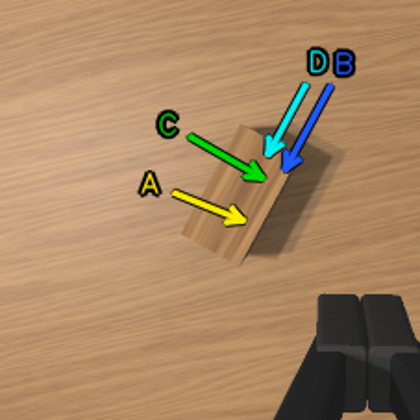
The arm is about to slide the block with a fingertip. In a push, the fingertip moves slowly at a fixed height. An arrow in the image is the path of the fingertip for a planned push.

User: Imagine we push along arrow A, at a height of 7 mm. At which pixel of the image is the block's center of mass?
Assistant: [244, 193]

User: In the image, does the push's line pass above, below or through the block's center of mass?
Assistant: Below it

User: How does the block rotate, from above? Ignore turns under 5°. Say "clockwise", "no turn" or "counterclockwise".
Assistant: counterclockwise
